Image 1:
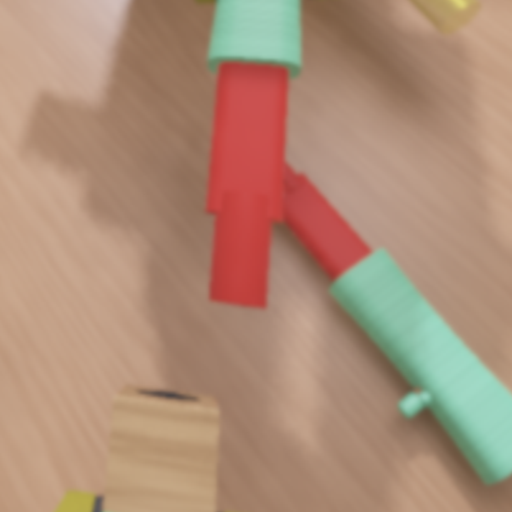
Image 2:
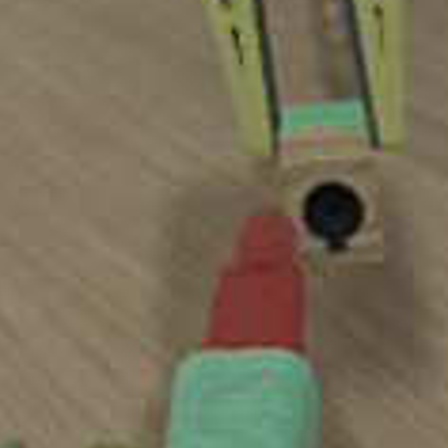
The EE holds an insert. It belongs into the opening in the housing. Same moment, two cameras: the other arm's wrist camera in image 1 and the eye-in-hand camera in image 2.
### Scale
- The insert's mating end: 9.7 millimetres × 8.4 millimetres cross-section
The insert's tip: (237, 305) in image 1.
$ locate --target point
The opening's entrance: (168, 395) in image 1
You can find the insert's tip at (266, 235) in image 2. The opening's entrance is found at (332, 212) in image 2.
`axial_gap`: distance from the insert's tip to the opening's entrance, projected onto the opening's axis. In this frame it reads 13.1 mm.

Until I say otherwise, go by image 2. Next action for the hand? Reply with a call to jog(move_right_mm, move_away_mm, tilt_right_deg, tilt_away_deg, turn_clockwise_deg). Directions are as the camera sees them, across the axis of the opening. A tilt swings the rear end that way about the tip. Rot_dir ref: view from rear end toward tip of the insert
jog(9.4, 2.1, 2, 0, -1)
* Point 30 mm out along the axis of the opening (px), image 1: (182, 185)
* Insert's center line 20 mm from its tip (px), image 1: (246, 167)
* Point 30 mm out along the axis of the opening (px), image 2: (341, 321)
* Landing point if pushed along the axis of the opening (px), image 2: (269, 195)
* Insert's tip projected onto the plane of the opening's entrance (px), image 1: (233, 407)

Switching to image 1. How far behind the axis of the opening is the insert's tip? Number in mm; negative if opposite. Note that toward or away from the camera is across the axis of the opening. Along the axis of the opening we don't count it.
-3.1
